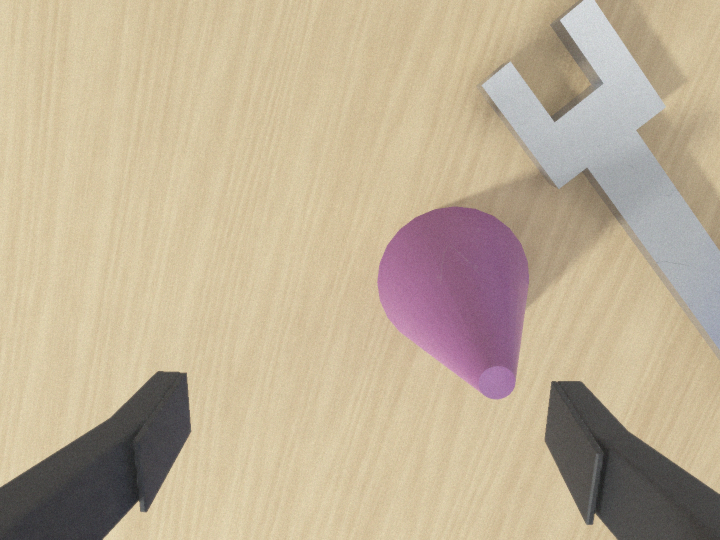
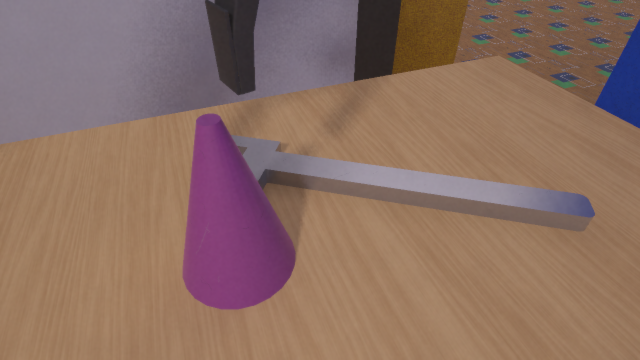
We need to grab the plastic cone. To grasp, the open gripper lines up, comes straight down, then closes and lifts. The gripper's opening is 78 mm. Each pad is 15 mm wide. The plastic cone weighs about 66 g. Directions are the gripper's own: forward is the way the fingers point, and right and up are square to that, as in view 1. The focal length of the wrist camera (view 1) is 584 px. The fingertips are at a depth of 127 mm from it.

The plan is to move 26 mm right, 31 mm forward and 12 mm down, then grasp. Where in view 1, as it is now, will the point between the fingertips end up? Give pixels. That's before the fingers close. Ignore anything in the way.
(461, 393)

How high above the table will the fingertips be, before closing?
59 mm

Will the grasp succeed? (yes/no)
no

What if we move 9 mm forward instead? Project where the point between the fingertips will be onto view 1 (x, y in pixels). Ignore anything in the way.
(367, 388)

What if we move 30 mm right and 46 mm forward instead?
(472, 329)

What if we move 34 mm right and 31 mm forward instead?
(494, 351)

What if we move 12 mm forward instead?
(367, 381)

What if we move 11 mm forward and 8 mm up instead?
(368, 351)

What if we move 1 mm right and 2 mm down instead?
(371, 414)

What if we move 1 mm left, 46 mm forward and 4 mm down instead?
(365, 340)
